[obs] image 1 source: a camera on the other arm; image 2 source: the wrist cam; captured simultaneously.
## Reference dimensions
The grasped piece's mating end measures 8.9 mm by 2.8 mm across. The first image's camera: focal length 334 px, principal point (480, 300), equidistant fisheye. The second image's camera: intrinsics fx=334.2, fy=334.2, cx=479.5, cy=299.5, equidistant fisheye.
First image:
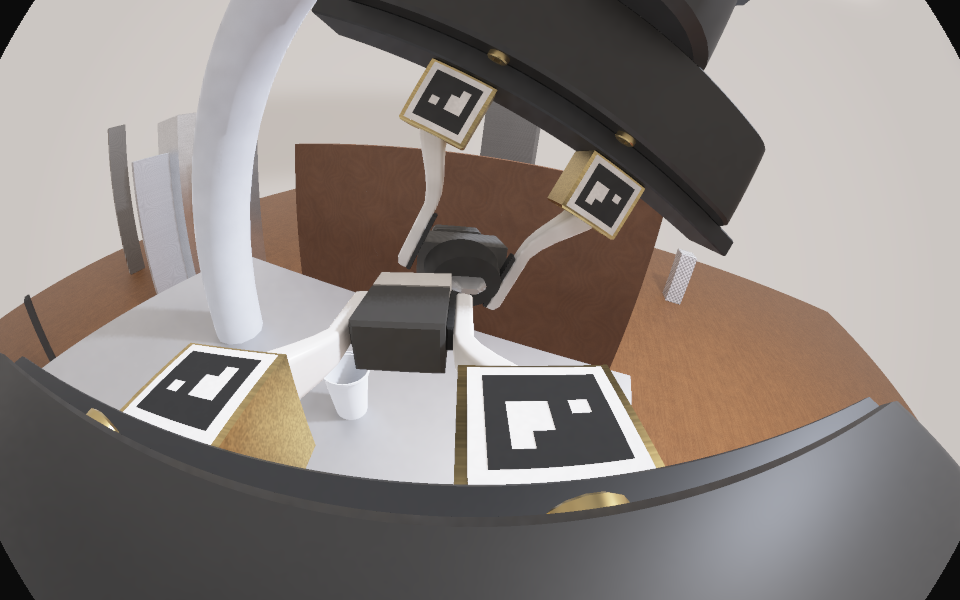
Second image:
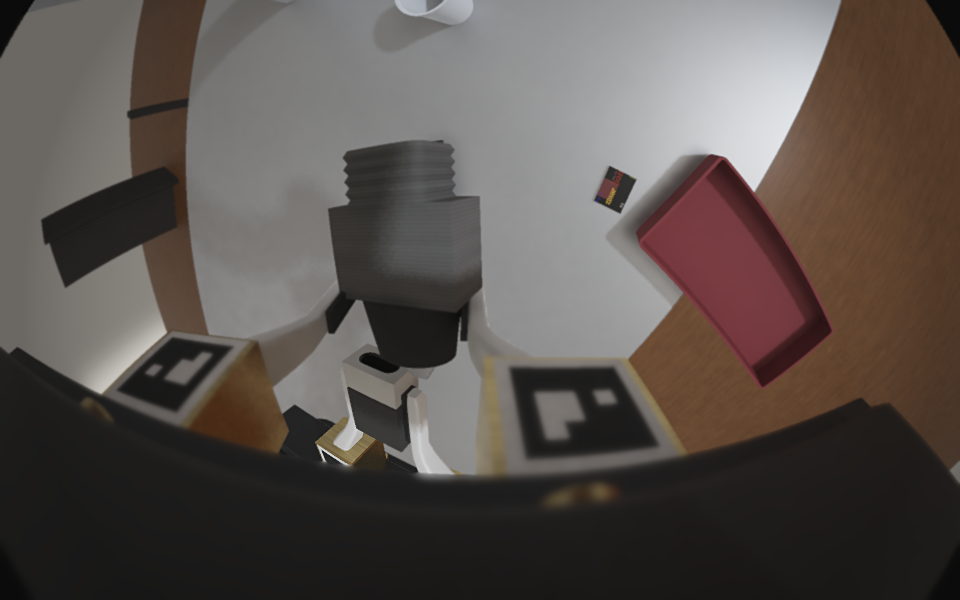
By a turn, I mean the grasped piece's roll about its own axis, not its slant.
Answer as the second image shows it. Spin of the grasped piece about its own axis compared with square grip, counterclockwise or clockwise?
Clockwise
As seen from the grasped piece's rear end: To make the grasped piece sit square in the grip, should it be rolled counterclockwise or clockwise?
Counterclockwise
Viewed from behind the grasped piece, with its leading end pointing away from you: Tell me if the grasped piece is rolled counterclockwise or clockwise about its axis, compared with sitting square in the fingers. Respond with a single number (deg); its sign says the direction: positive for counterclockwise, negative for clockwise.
-22
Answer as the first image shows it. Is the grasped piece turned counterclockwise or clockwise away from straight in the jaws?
Counterclockwise
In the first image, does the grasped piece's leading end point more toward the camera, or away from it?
Toward
